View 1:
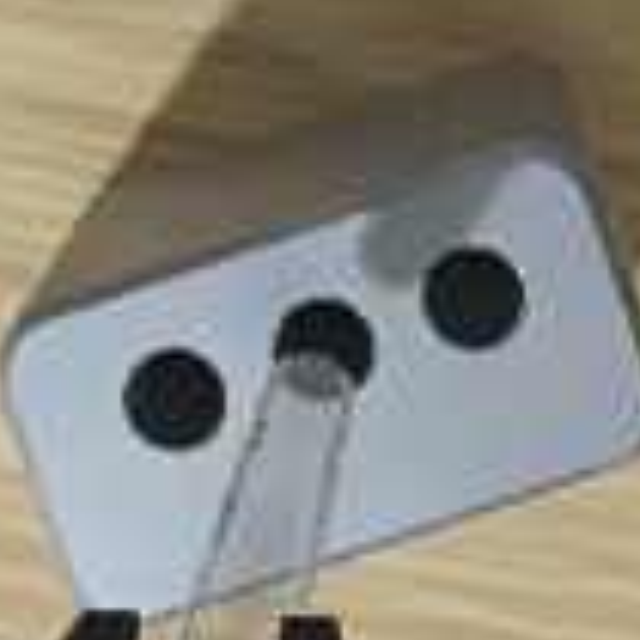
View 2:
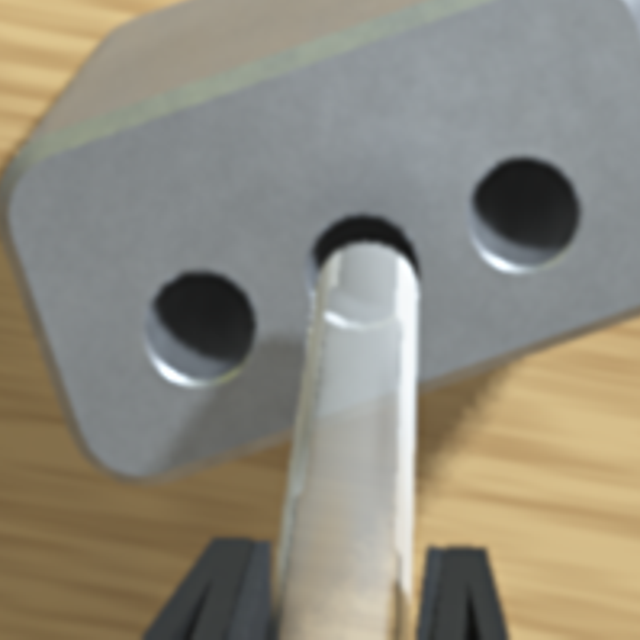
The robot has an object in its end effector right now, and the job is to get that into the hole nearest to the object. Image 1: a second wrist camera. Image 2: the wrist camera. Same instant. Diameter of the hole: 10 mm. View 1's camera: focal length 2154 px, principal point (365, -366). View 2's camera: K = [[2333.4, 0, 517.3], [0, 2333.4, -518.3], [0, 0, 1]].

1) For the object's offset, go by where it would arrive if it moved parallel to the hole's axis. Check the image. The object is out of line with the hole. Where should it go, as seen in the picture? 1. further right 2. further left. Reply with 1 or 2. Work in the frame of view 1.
1
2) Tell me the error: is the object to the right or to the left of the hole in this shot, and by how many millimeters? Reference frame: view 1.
To the left, 0.7 millimeters
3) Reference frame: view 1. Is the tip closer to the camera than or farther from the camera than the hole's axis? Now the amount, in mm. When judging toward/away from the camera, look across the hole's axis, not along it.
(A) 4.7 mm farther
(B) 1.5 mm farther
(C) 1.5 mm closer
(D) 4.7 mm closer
B
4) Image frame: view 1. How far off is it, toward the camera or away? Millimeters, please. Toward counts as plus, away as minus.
-1.5 mm
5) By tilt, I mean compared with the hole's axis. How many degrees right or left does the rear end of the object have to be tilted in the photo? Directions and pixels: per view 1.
2.2° right.
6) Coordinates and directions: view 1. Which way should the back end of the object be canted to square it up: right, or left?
It should be canted right.
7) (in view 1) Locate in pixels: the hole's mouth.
(324, 349)
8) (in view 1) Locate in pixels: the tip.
(309, 395)
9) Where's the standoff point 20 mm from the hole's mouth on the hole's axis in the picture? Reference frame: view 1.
(312, 423)
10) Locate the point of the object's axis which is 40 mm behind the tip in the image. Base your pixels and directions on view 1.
(256, 580)
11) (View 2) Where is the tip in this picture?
(366, 290)
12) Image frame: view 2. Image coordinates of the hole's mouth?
(362, 270)
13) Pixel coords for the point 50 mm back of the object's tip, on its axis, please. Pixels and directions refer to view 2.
(344, 560)
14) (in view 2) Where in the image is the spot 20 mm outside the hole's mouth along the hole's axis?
(346, 353)
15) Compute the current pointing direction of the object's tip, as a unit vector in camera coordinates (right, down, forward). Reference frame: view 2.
[-0.04, -0.01, 1.00]
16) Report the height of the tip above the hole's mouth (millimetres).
9.1 mm
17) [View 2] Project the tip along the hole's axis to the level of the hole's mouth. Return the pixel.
(373, 255)
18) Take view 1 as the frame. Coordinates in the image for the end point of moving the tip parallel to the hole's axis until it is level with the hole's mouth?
(315, 363)
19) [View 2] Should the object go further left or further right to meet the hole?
left
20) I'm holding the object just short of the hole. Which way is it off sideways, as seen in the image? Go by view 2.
Right.
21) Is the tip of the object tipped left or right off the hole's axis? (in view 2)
Left
